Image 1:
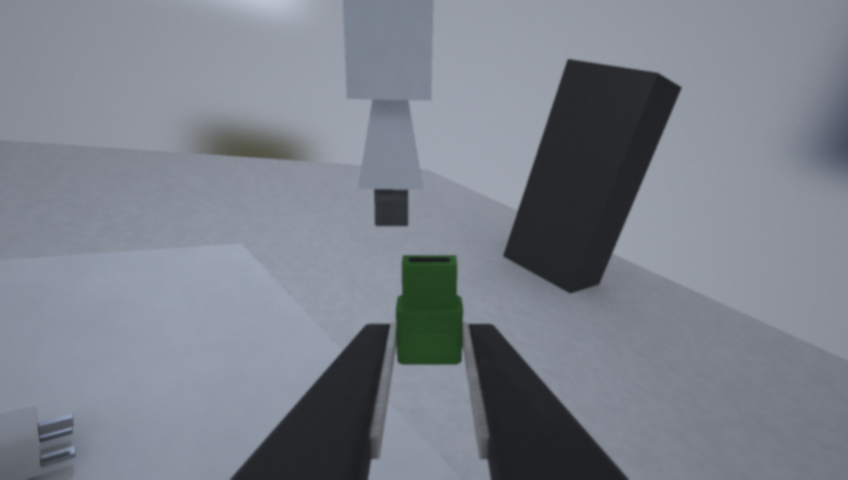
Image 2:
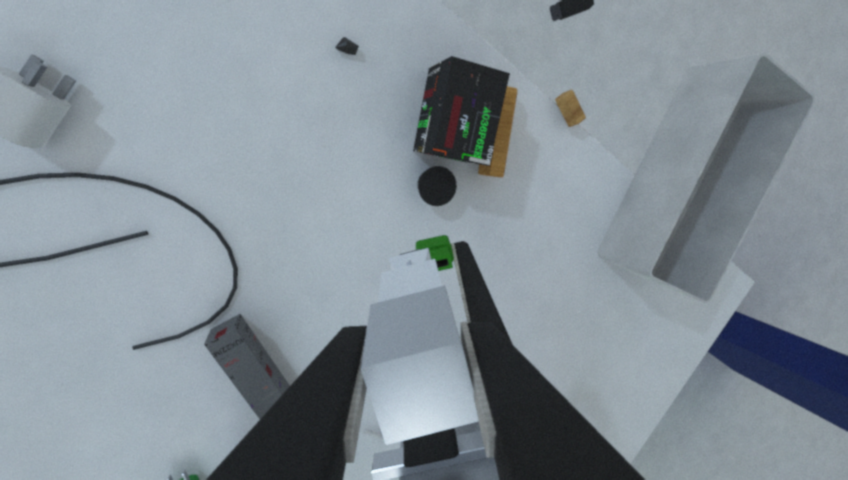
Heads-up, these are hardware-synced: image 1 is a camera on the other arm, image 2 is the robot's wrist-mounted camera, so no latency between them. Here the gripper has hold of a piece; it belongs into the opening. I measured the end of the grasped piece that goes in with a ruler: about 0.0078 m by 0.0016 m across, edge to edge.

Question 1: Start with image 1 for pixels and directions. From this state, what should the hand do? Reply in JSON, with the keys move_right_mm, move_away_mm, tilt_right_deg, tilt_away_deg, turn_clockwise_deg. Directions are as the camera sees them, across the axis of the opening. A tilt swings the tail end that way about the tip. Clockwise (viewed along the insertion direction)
{"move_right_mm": 8.4, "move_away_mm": -8.8, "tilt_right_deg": -1, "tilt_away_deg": 1, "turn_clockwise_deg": 2}

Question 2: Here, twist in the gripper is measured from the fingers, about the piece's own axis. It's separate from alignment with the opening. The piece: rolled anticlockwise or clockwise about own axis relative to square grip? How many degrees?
Anticlockwise, 13.0°
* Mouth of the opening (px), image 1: x=429, y=259
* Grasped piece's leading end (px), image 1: x=391, y=225
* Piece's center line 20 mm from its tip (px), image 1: x=391, y=137
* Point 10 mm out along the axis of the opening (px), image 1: x=429, y=215
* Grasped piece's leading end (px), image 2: x=409, y=253
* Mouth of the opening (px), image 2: x=436, y=264
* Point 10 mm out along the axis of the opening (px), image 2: x=438, y=273
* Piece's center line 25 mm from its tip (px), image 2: x=412, y=277
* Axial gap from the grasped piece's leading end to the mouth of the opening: 5.3 mm
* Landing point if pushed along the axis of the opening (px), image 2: x=409, y=249
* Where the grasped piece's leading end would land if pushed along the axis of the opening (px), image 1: x=392, y=246

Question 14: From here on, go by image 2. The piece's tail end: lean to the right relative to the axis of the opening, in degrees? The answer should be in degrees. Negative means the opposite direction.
+1.3

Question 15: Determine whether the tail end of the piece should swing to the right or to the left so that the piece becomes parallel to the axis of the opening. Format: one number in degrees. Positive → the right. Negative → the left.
-1.3

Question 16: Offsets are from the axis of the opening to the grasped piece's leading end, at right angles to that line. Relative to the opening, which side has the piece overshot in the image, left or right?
Left

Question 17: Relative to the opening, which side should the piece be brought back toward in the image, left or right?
Right

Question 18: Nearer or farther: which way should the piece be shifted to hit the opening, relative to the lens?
Farther
